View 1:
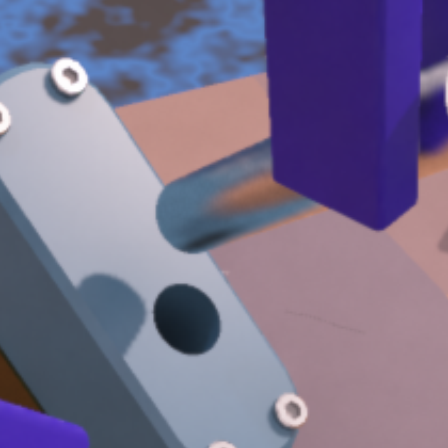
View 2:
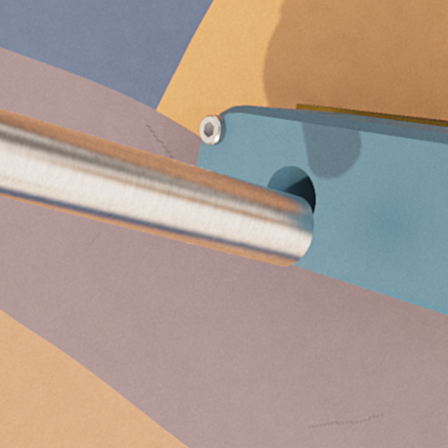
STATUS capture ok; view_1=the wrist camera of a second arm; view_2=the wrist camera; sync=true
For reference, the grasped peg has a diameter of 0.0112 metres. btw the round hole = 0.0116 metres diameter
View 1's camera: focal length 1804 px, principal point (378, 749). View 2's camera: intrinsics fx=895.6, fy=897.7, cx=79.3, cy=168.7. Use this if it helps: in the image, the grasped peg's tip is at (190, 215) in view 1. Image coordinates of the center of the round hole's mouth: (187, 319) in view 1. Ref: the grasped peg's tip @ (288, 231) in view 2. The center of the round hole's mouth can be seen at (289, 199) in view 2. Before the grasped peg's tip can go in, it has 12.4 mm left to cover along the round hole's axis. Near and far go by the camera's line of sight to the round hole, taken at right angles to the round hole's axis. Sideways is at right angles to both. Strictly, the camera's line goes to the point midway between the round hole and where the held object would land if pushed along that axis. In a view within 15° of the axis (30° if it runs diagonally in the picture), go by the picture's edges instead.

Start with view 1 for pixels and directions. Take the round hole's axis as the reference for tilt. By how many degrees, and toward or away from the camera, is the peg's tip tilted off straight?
13 degrees, away from the camera.

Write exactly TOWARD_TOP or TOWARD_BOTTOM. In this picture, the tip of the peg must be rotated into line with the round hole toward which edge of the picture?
TOWARD_BOTTOM

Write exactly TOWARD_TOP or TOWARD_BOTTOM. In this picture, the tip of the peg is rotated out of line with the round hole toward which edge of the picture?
TOWARD_TOP

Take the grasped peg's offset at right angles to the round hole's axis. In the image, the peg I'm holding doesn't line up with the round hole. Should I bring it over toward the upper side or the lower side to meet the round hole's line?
lower
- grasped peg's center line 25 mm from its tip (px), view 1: (257, 189)
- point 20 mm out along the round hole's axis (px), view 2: (204, 198)
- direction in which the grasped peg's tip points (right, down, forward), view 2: [0.87, 0.24, 0.43]
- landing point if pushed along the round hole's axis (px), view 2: (341, 229)
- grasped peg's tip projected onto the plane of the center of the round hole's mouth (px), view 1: (157, 246)
